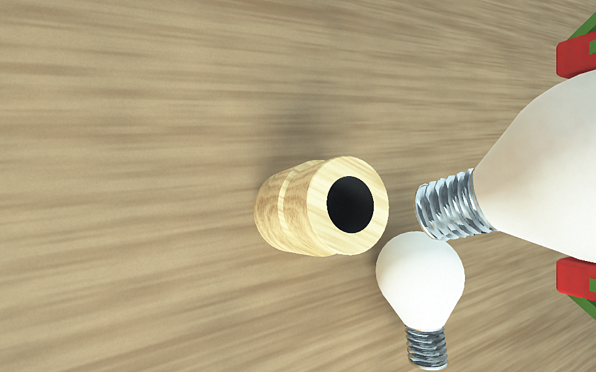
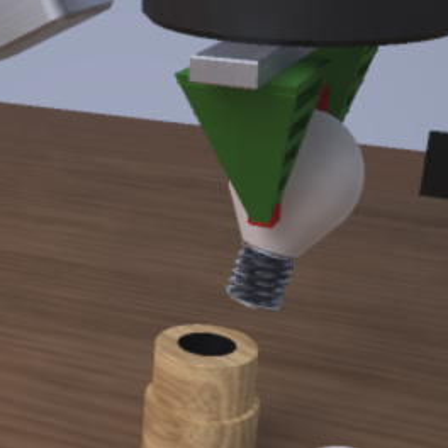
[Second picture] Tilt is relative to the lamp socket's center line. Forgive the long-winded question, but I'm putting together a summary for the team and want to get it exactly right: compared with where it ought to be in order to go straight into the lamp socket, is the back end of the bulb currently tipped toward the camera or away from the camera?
Away

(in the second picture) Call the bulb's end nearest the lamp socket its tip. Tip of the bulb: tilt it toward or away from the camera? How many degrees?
Away, 7.0°

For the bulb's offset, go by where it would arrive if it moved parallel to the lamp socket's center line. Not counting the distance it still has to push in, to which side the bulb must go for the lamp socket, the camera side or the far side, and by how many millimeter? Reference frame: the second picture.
To the far side, 8 mm.

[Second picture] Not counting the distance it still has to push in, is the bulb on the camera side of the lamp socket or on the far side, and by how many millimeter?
On the camera side, 8 mm.

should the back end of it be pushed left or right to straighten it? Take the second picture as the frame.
left

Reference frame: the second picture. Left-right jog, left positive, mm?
12 mm
